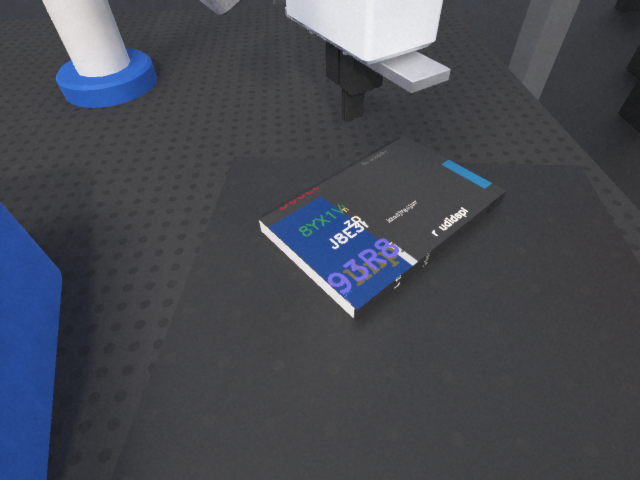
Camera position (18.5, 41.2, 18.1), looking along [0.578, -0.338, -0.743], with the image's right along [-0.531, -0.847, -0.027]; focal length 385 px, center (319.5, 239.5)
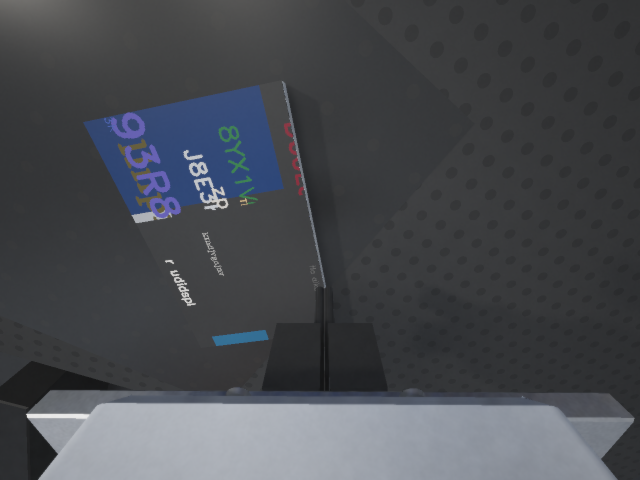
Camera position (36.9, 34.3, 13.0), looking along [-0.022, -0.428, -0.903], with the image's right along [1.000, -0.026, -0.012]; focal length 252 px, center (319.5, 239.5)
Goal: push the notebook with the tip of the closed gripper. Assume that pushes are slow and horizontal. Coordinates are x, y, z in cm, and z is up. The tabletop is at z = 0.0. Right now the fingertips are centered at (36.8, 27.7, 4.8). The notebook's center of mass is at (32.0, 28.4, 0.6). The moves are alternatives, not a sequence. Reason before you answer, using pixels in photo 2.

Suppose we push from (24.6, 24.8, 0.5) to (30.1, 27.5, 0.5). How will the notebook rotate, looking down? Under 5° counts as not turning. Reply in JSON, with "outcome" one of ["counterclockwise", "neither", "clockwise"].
Center of mass: (234, 241)
Path: (127, 294) to (205, 255)
The line of the push goes through the center of mass.
That leaves almost no lever to turn it.
Answer: {"outcome": "neither"}

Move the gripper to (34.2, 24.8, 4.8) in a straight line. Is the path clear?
Path of the gripper's tip: (324, 299) to (268, 351)
Height above the table: 4.8 cm to 4.8 cm
Nothing is in the way.
Answer: Yes

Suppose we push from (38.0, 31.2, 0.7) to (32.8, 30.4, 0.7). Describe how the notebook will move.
Center of mass: (234, 241)
Path: (345, 188) to (243, 206)
Looking along the push, its line passes 1.9 cm right of the center of mass.
Pushing on the right turns it counterclockwise.
Answer: It slides, and turns counterclockwise by about 15° (seen from above).

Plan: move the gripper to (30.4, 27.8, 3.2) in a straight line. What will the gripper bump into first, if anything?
Path of the gripper's tip: (324, 299) to (185, 277)
Height above the table: 4.8 cm to 3.2 cm
Nothing is in the way.
Answer: Nothing

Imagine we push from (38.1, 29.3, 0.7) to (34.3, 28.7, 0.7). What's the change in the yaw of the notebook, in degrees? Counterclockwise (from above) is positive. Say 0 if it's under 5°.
Center of mass: (234, 241)
Path: (346, 224) to (276, 235)
The line of the push goes through the center of mass.
That leaves almost no lever to turn it.
Answer: 0
